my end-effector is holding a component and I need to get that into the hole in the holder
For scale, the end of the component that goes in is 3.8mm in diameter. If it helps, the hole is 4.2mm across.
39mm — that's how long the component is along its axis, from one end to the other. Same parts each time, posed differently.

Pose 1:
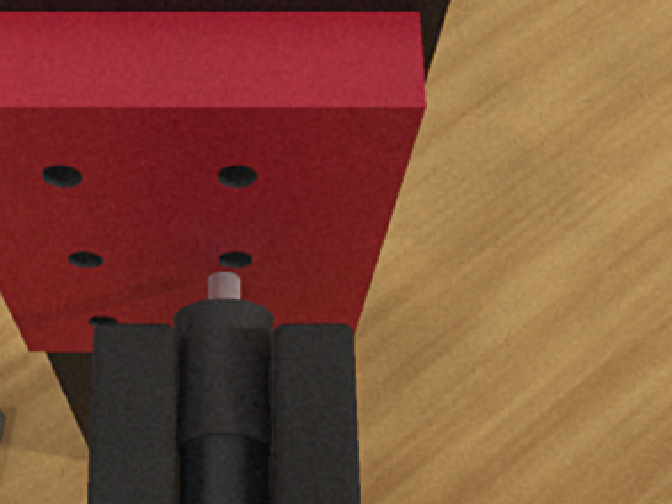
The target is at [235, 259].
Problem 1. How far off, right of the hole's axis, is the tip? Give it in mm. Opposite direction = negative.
-1.4
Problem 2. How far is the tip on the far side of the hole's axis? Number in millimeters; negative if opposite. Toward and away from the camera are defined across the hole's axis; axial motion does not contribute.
2.3
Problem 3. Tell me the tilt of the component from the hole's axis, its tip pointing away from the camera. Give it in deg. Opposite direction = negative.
0
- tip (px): [223, 279]
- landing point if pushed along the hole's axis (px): [223, 269]
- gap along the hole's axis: 1.3 mm

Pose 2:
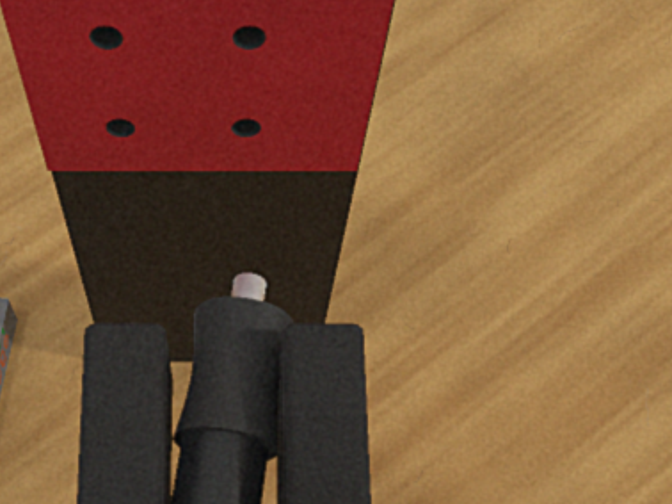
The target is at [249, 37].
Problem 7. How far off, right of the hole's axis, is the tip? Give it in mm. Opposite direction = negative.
-0.2
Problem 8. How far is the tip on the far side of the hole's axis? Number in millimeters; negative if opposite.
7.5
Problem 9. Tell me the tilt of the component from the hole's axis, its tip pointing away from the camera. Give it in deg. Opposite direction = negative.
0
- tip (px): [250, 281]
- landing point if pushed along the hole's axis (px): [247, 79]
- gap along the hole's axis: 29.6 mm
